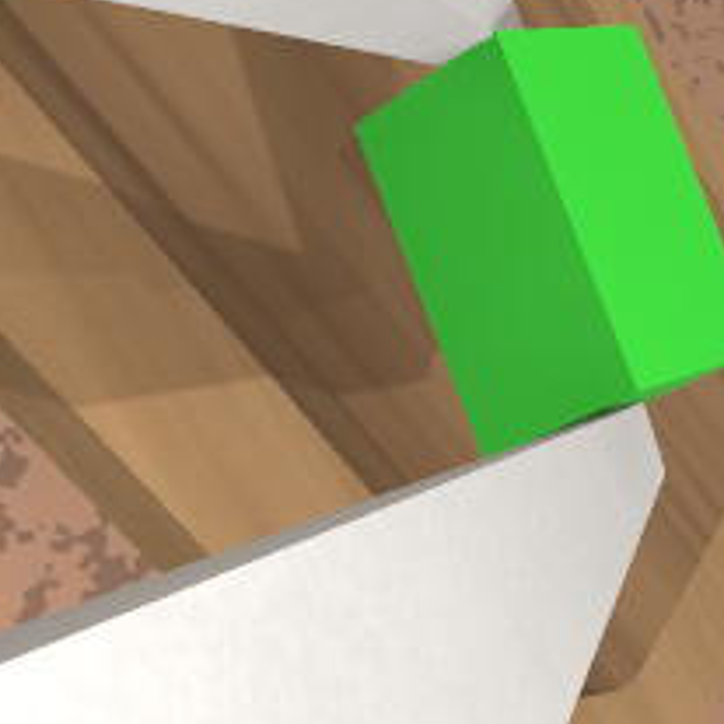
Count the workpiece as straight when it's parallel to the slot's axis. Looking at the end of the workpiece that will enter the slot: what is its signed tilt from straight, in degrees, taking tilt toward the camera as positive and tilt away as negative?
-5.9°
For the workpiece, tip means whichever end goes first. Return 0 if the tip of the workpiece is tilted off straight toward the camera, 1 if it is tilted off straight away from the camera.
1
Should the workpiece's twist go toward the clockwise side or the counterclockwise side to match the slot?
counterclockwise
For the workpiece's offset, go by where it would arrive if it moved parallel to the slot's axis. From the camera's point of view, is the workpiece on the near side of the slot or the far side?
The near side.
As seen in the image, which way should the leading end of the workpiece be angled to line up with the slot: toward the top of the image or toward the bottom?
top
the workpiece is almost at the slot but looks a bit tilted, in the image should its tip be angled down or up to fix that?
its tip should be angled up.
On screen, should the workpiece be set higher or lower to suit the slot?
higher
